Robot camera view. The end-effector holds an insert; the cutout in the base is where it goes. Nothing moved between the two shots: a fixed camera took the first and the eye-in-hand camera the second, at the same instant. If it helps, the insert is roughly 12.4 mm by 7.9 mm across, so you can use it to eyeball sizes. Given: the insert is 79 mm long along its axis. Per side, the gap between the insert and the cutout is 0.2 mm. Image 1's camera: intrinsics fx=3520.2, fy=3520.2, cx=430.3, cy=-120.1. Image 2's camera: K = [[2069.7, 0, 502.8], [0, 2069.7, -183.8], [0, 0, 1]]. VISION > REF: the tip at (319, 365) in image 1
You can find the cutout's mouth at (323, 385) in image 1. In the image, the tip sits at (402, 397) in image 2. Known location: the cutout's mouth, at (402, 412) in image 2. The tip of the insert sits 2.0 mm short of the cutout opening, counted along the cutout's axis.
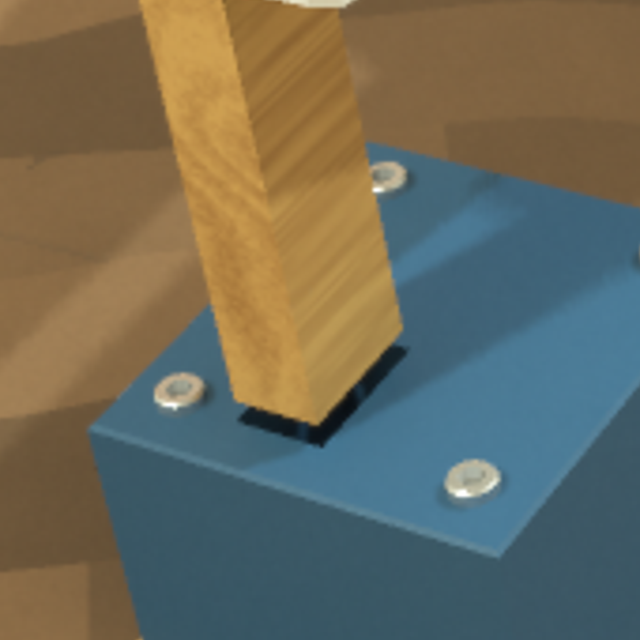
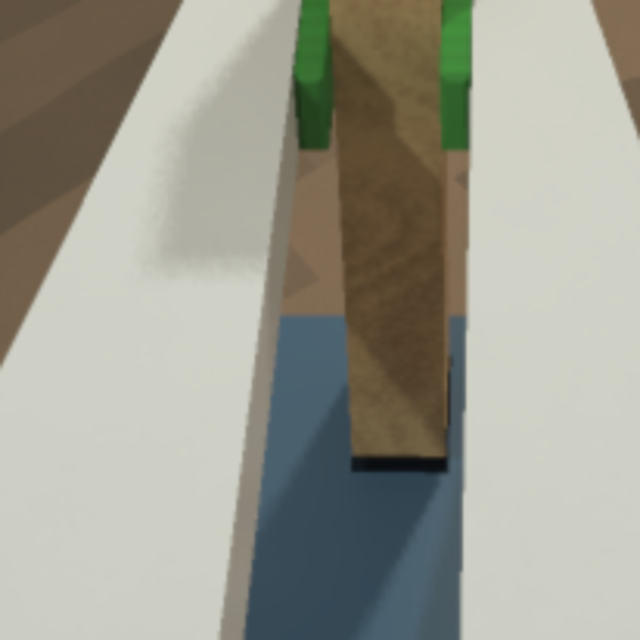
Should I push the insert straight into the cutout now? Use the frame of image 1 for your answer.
Yes. It's lined up and straight, so slide it straight in.
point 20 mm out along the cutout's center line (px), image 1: (279, 181)
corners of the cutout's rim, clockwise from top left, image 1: (325, 325), (410, 349), (322, 447), (235, 421)
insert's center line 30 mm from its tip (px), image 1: (250, 50)
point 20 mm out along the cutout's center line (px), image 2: (396, 250)
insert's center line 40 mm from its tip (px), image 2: (391, 46)
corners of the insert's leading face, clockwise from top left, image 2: (360, 341), (448, 342), (445, 456), (352, 455)
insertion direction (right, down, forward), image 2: [0.00, 0.82, 0.57]
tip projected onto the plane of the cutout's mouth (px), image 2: (402, 412)
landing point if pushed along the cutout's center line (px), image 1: (323, 385)
